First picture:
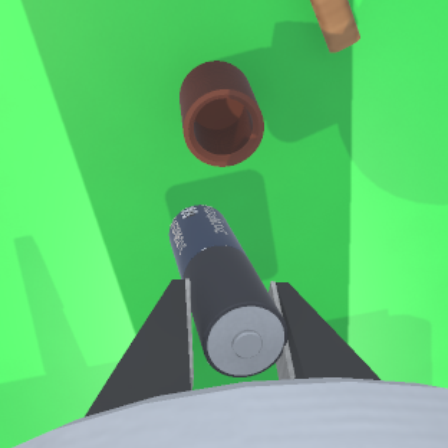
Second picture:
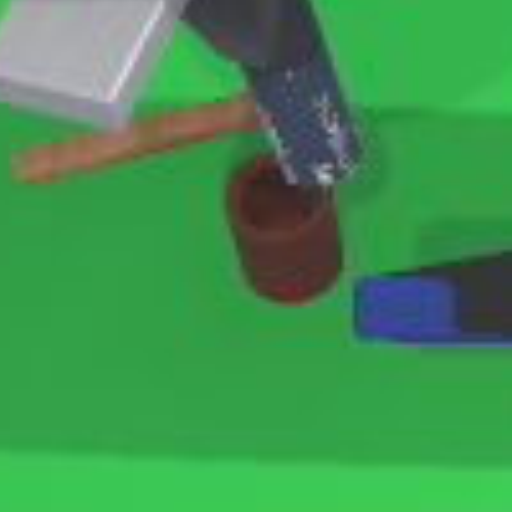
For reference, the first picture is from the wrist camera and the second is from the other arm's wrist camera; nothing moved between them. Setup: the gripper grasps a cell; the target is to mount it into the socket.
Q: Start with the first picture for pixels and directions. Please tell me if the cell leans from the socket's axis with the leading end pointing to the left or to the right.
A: Left

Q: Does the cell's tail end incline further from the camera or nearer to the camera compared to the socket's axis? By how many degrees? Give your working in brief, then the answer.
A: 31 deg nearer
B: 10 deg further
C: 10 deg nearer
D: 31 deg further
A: Leading end at [198, 233]
50 mm back along its center line: [246, 342]
If it were straight, that would be at [218, 390]
The difference has a component of 37.5 px nearer to the camera
At about 4.29 px/mm, that's 37.5 / 4.29 = 8.7 mm
Its tail end leans asin(8.7 / 50) = 10° that way, so its leading end points further from the camera
Answer: C

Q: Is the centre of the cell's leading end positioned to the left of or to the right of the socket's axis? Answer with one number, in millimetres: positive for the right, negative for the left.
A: -11.0

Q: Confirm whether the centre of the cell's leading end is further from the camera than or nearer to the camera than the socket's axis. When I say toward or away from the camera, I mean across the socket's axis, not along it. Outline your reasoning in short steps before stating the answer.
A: The first picture: leading end at [198, 233], socket at [223, 129]
The second picture: leading end at [322, 157], socket at [276, 193]
Let g be the gap along the axis, d the offset away from the first picture's camera, and s the offset to the right in the first picture
s ≈ -11.0 mm
In the first picture it looks 21.5 mm out along the axis: 0.4 g + 0.91 d + 0.08 s = 21.5
In the second picture it looks 4.1 mm out along the axis: 0.59 g - 0.24 d + 0.77 s = 4.1
Solving: g = 26.6 mm, d = 12.9 mm
Answer: Further

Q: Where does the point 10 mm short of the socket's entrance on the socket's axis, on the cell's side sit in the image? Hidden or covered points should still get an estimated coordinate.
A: [228, 145]

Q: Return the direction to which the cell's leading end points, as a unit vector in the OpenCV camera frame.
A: [-0.19, -0.40, 0.89]

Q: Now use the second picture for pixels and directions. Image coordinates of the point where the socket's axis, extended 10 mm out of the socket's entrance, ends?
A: [269, 162]

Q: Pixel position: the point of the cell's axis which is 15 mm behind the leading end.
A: [298, 95]

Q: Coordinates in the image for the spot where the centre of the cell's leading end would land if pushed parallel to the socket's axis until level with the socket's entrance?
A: [338, 242]

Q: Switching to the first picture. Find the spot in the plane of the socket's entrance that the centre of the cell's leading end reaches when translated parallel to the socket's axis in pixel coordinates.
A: [192, 181]
